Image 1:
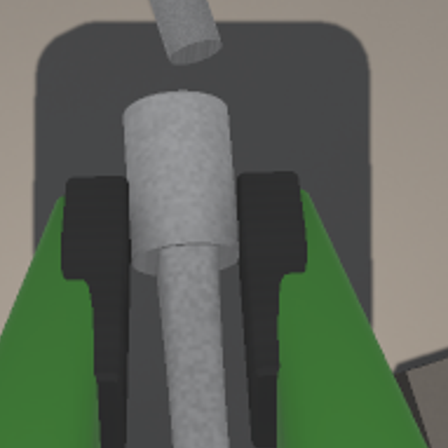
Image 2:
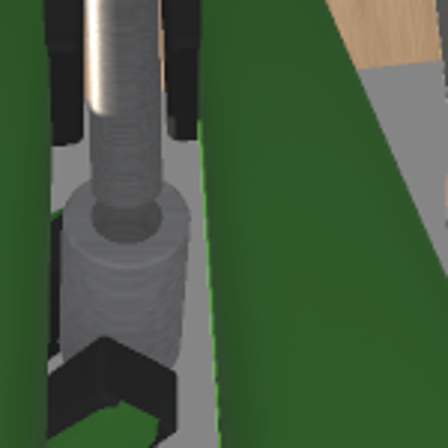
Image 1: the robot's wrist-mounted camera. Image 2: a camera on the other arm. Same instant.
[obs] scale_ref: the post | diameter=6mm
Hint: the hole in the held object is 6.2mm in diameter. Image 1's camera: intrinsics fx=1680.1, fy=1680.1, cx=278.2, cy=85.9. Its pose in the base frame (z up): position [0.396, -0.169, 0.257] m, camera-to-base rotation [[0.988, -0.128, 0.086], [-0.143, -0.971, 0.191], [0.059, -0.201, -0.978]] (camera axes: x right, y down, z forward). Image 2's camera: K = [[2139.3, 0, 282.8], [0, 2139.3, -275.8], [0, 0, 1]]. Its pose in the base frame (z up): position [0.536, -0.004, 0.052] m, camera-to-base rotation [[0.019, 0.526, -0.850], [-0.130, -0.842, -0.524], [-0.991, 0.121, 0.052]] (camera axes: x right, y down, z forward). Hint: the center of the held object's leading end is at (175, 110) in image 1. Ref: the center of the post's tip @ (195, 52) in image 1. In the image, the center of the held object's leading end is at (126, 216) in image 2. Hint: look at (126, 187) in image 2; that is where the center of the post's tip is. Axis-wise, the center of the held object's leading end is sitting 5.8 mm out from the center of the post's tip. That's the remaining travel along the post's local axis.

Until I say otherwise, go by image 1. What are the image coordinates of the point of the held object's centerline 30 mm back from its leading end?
(196, 388)

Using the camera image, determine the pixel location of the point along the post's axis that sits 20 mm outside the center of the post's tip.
(252, 223)

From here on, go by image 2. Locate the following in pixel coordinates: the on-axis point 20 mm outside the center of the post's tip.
(131, 380)

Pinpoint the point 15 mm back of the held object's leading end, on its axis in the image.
(120, 329)

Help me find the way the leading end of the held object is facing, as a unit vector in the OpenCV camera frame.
[0.08, -0.82, -0.57]

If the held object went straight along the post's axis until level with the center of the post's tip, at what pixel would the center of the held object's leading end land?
(125, 159)

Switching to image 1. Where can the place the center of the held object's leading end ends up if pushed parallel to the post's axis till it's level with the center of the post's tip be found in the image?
(159, 62)

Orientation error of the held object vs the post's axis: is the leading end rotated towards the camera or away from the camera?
Away

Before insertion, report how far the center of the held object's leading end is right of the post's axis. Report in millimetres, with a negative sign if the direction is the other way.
-4.0

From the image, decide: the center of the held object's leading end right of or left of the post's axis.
Left

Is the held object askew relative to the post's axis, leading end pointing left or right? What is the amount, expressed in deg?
Right, 13 degrees

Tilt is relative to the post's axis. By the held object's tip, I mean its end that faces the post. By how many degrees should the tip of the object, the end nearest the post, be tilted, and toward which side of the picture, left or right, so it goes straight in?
13° to the left

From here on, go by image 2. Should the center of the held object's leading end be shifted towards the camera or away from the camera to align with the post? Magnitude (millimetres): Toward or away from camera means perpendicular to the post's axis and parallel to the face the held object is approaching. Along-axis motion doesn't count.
Towards, 4.1 mm

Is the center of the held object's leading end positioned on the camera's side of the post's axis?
No
